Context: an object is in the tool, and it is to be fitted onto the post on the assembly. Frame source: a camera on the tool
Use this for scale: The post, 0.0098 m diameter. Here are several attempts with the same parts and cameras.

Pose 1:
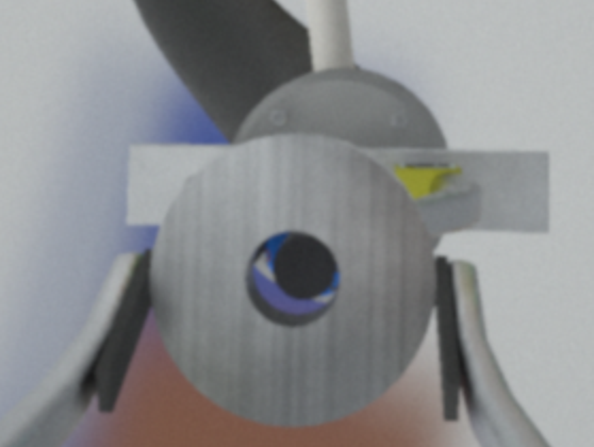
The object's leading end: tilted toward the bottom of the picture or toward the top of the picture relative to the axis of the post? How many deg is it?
0 degrees

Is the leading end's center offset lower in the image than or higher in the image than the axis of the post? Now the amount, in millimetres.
higher, 1.5 mm

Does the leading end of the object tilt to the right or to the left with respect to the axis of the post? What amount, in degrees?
0 degrees

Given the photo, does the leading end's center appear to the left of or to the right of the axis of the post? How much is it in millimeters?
left, 0.2 mm

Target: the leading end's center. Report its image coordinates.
x=297, y=268

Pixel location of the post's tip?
x=304, y=268

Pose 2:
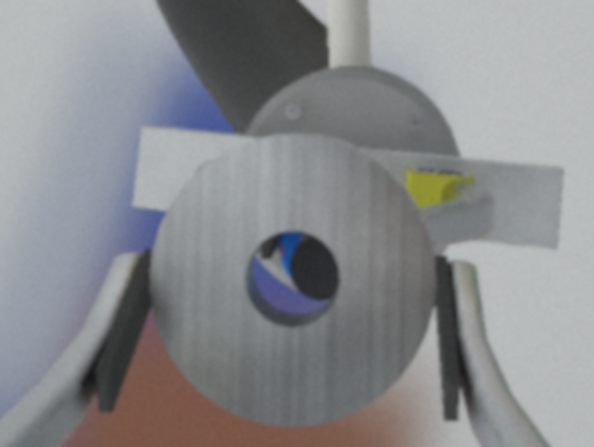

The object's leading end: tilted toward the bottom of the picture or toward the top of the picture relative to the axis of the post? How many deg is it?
0 degrees

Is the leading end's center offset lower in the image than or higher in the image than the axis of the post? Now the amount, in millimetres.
higher, 1.0 mm

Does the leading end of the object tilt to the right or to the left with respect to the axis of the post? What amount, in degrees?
0 degrees

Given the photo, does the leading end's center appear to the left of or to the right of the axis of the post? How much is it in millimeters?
left, 3.1 mm

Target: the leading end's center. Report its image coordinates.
x=297, y=268

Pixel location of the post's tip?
x=321, y=267
